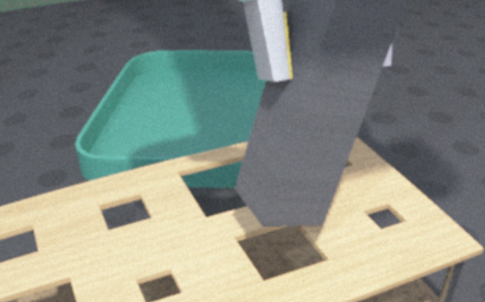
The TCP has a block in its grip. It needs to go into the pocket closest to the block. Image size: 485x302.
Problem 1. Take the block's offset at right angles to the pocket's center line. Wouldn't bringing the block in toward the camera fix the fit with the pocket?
Yes
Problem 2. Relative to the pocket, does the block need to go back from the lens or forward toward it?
Forward toward the lens, 3.1 mm.
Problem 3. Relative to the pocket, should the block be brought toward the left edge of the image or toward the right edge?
It should be brought toward the right edge.
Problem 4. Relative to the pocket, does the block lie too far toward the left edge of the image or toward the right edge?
It lies too far toward the left edge.
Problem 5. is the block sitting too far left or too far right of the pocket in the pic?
too far left
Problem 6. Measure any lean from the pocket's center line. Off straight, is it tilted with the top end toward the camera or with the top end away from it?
Top away
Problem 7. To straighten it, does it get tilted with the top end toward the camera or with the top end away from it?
Top toward
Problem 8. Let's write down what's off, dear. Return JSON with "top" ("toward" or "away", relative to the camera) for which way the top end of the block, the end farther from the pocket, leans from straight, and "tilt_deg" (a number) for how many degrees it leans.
{"top": "away", "tilt_deg": 9}
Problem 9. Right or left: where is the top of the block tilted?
right
